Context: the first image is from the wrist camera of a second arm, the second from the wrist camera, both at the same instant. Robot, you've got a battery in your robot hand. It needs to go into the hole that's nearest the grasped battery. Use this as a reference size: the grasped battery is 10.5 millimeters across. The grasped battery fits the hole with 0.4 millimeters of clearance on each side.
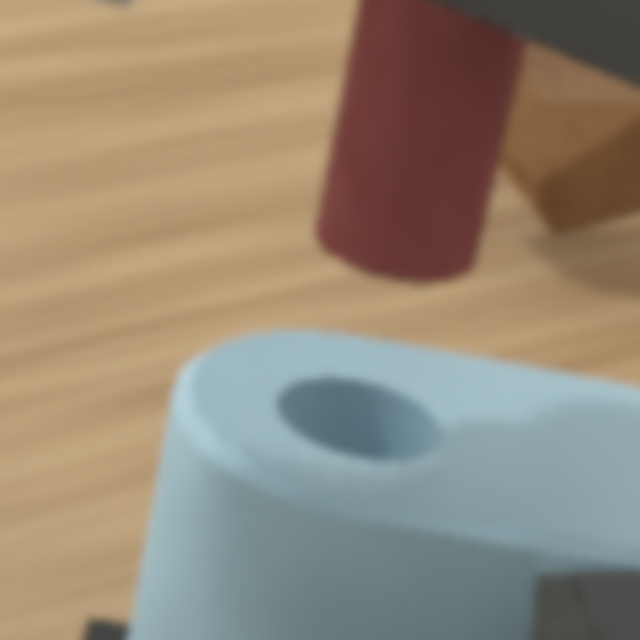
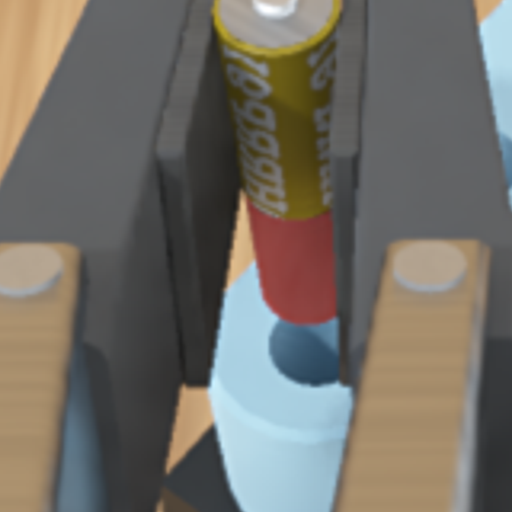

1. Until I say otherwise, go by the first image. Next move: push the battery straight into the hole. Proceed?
Yes. It's lined up and straight, so push it straight in.
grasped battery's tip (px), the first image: (394, 250)
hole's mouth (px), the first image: (359, 417)
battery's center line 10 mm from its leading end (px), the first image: (424, 106)
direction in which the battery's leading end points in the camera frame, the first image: [-0.15, 0.75, 0.64]
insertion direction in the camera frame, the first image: [-0.17, 0.76, 0.63]
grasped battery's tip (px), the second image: (309, 284)
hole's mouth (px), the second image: (318, 342)
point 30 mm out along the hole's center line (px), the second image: (299, 182)
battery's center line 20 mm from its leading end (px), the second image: (296, 173)
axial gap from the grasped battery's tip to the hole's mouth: 12.3 mm
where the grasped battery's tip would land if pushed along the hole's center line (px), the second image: (316, 344)
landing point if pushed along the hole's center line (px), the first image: (355, 417)

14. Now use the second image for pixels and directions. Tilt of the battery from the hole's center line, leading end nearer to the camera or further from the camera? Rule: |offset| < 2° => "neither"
neither
